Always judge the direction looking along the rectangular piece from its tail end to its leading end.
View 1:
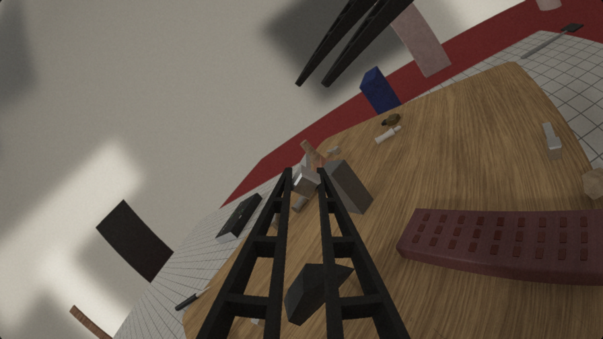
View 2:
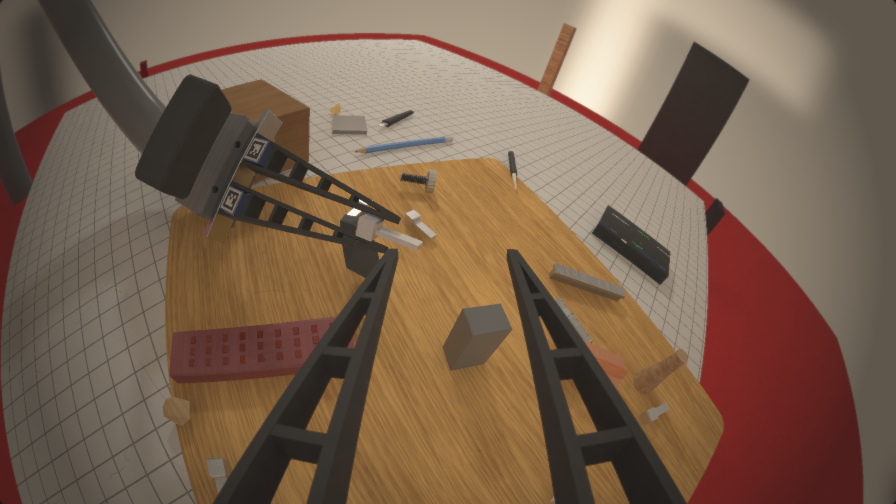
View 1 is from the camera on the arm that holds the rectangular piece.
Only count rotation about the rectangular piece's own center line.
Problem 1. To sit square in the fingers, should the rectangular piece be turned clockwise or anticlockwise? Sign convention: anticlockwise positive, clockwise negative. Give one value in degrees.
29.9
